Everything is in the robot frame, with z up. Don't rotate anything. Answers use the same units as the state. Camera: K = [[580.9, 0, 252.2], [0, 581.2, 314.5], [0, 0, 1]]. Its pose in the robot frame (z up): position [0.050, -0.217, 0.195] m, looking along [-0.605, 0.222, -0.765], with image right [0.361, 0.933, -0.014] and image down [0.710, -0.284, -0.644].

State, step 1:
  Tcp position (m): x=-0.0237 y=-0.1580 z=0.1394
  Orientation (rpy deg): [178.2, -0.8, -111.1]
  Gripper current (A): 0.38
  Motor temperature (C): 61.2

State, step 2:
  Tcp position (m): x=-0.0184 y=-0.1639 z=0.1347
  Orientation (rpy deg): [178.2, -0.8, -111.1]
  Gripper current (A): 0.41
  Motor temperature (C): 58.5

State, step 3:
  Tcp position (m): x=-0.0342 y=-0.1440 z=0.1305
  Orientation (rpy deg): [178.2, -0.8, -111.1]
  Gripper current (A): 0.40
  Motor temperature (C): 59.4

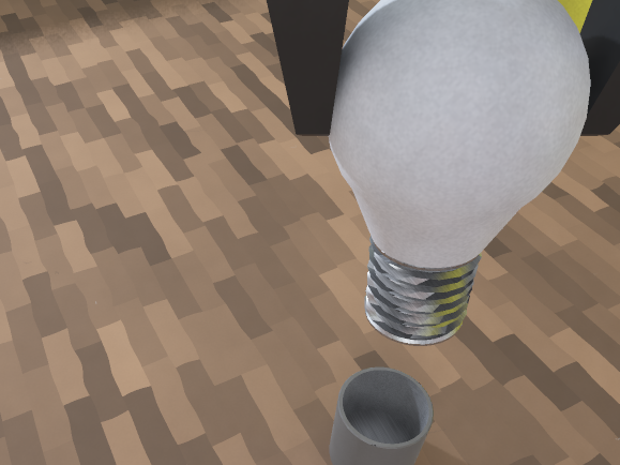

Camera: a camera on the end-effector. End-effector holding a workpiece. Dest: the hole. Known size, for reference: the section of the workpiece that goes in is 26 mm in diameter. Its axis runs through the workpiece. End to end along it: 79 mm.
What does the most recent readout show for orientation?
[178.2, -0.8, -111.1]
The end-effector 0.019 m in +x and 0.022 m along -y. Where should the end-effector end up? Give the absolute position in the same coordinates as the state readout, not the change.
x=-0.0152 y=-0.1660 z=0.1305
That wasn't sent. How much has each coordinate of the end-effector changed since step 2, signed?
x=-0.0158 y=0.0199 z=-0.0042
